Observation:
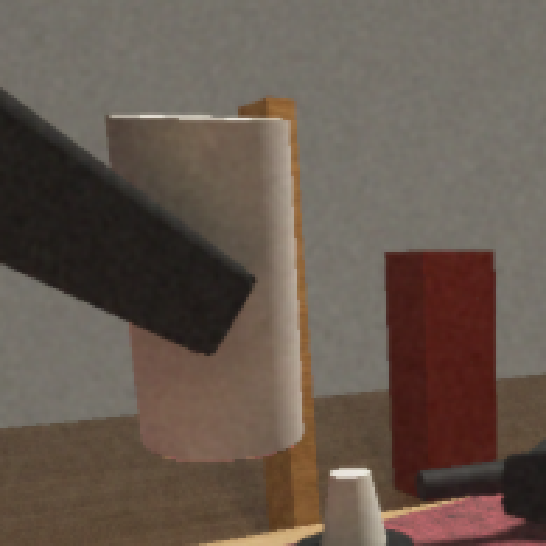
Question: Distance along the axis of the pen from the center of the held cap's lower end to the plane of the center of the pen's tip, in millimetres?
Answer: 3.1 mm

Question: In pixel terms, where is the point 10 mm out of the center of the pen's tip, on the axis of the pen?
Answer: (346, 387)

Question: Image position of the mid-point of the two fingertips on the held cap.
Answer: (232, 311)

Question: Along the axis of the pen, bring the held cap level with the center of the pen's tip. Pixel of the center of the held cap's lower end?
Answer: (226, 461)

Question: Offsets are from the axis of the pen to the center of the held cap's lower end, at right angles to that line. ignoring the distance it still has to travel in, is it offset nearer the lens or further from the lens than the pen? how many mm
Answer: further from the lens, 10.9 mm

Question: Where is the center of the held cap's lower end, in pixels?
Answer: (224, 436)

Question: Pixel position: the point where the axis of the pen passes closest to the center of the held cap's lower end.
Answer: (349, 446)

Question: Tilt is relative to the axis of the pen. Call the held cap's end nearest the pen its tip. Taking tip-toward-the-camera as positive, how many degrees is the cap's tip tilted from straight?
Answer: -8 degrees

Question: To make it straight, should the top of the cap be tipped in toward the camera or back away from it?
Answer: It should be tipped 8 degrees back away from the camera.

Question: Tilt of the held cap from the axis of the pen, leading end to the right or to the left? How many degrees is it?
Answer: Left, 1 degree

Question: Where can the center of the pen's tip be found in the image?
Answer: (350, 472)

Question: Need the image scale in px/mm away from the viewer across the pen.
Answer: 1.9

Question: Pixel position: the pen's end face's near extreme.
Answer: (352, 477)

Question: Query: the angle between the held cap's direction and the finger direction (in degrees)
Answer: 57 degrees
